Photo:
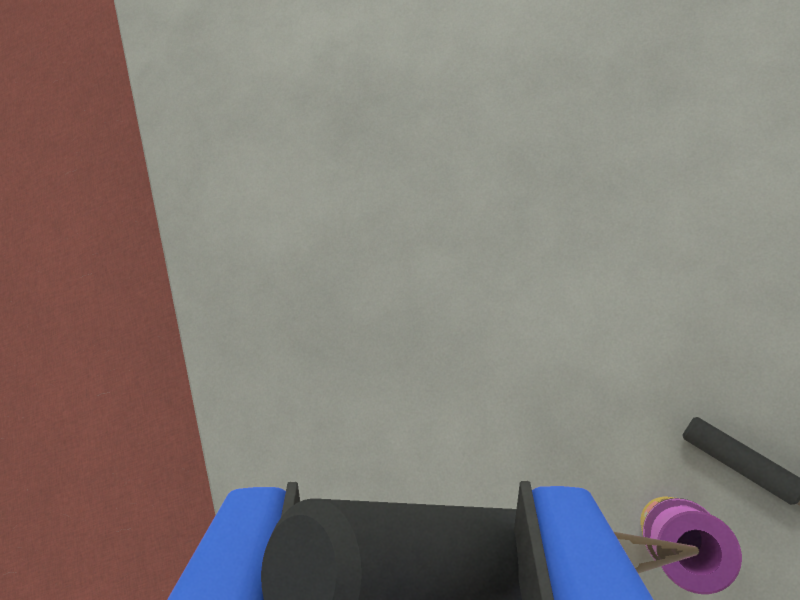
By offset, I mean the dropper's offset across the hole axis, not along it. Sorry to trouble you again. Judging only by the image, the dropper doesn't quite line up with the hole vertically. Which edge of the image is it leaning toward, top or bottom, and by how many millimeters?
Top, 1.8 mm

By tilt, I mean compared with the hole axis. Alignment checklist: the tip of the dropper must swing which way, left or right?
left

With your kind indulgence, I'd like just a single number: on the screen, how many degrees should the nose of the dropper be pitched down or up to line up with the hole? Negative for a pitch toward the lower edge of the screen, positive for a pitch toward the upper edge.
+2°

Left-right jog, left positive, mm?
-2.1 mm

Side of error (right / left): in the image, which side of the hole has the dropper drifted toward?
Left
